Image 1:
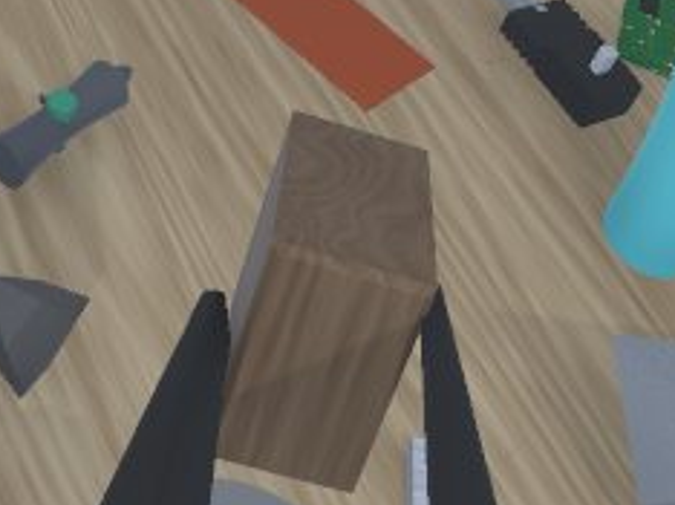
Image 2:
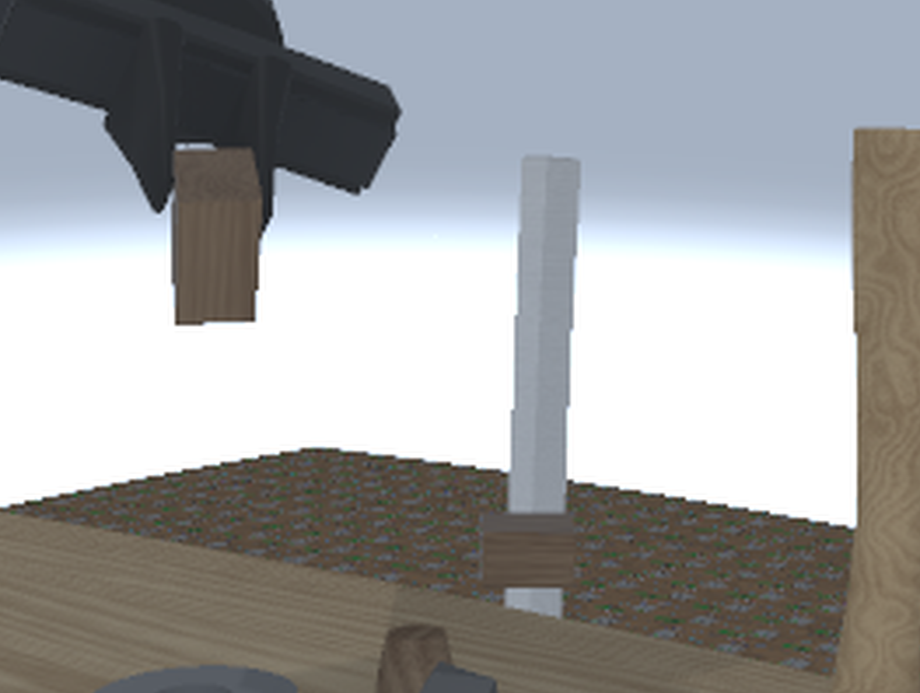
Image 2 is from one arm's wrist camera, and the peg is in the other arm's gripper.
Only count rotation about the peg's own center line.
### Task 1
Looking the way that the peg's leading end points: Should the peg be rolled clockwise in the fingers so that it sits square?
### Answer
No
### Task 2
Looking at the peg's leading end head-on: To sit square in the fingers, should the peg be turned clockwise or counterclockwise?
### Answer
Clockwise
